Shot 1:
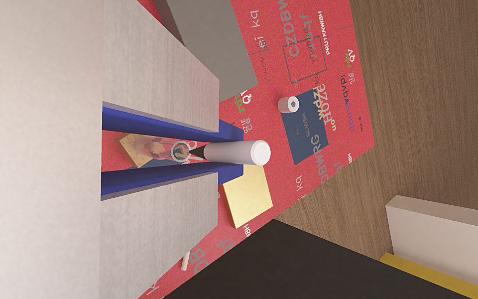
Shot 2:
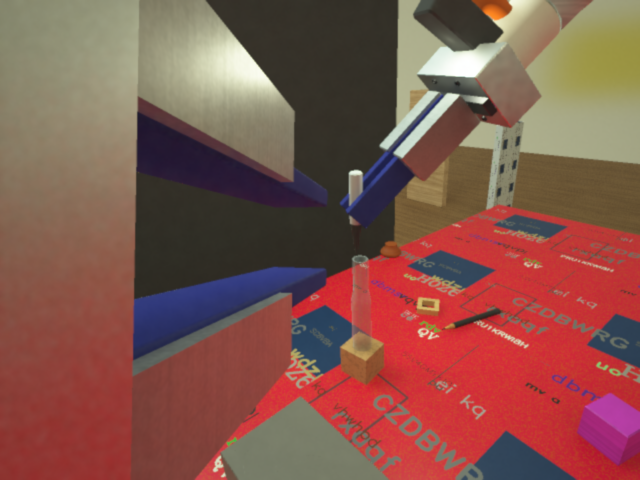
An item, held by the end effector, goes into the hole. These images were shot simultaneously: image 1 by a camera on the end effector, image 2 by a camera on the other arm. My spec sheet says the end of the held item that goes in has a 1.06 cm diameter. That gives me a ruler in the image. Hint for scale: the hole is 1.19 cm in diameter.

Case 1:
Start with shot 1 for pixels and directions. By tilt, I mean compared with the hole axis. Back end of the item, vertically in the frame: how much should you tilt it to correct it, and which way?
3°, down
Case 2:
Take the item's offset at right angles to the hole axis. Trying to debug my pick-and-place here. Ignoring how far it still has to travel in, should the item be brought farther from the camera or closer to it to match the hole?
Closer
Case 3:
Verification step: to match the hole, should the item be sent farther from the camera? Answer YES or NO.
NO
